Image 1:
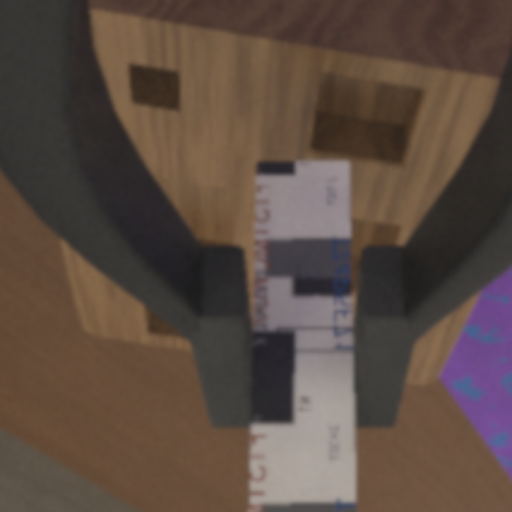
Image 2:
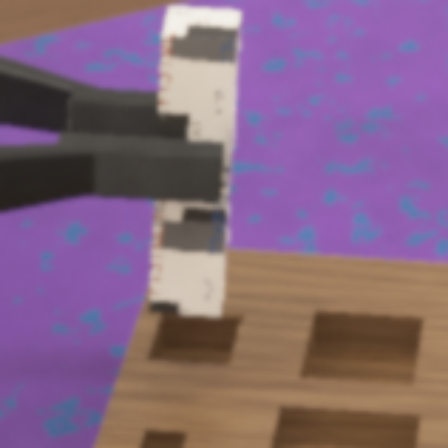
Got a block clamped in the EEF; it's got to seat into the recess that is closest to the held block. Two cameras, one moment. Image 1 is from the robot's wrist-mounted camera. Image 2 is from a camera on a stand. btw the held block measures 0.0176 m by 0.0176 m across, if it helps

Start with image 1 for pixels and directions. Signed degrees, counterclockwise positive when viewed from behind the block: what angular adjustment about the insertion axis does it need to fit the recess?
-5.9
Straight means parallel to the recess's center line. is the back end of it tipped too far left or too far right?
right
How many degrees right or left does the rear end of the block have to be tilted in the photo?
6.3° left.
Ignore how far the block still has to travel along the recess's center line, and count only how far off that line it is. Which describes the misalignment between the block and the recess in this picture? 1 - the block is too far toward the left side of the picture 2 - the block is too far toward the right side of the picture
1
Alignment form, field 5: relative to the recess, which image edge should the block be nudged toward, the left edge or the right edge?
Right edge
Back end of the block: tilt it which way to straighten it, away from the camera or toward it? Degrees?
Toward the camera, 2.7°
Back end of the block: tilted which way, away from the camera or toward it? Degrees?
Away from the camera, 2.7°
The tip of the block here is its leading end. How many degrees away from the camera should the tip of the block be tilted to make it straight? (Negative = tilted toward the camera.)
2.7°
